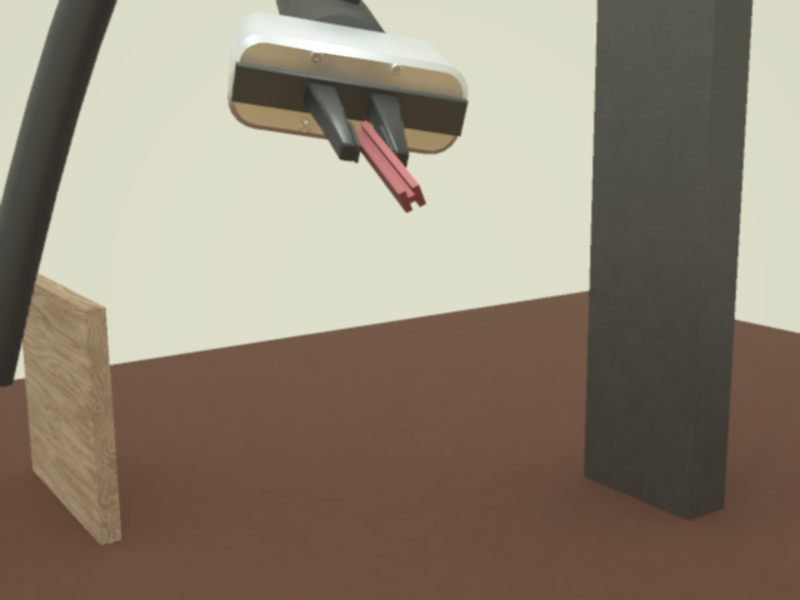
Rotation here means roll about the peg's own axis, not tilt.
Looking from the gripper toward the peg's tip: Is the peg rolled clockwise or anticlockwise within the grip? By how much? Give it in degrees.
Clockwise, 31°
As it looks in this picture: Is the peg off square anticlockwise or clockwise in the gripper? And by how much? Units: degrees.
Anticlockwise, 31°
